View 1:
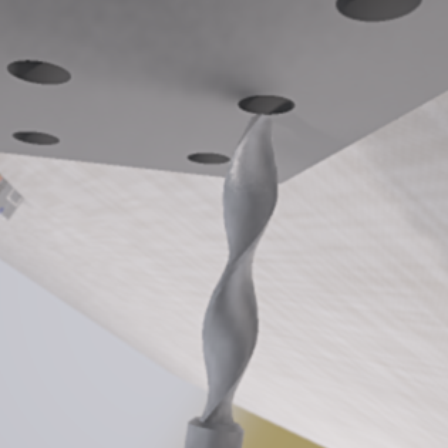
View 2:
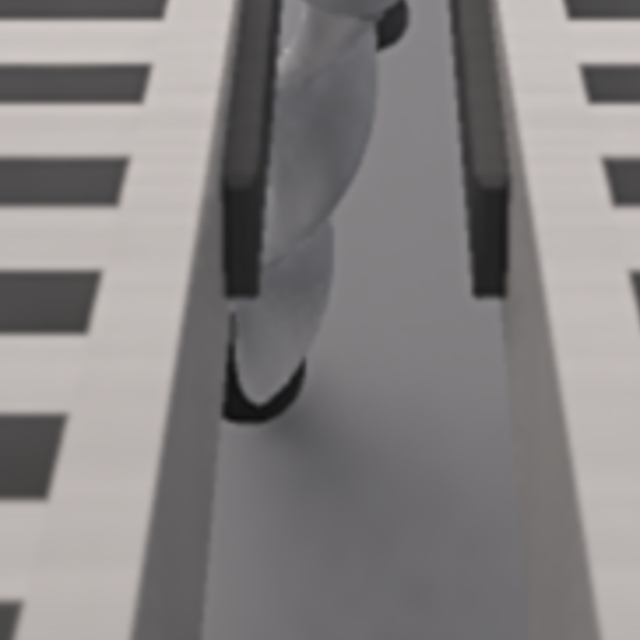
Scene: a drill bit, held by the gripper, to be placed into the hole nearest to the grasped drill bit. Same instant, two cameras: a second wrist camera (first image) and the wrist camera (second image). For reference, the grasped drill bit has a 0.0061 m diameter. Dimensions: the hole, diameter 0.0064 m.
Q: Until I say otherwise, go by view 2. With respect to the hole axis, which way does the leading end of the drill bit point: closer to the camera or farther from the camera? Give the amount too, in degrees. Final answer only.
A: Farther, 1 degree
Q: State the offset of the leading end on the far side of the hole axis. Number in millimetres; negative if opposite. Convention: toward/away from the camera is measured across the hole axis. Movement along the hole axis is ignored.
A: -0.1
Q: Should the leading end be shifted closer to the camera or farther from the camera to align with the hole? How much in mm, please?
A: Farther, 0.1 mm
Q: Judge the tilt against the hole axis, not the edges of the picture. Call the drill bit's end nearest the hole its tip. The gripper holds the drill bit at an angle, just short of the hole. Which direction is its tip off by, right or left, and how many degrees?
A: Left, 6 degrees
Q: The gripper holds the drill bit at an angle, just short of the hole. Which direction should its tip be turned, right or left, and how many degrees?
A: Right, 6 degrees
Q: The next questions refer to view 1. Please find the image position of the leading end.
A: [260, 124]
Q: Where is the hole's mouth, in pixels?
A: [266, 105]
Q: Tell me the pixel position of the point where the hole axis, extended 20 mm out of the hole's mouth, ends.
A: [258, 283]
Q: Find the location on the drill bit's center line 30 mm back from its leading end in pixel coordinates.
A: [221, 393]
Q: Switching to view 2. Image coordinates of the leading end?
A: [260, 346]
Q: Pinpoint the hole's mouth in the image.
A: [249, 365]
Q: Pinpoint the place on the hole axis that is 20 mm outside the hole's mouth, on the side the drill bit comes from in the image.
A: [254, 154]
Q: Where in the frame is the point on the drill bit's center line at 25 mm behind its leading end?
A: [320, 74]
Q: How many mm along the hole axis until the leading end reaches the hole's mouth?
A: 2.2 mm
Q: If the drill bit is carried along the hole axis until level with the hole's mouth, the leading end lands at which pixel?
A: [259, 367]
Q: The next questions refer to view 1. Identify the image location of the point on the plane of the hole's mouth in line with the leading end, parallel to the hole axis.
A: [261, 104]
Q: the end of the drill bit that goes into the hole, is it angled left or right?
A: right
